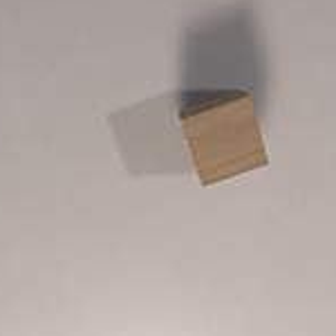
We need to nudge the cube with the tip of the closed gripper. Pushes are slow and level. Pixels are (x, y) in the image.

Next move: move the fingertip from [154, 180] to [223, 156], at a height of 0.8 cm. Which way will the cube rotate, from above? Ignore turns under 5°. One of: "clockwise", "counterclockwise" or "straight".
counterclockwise
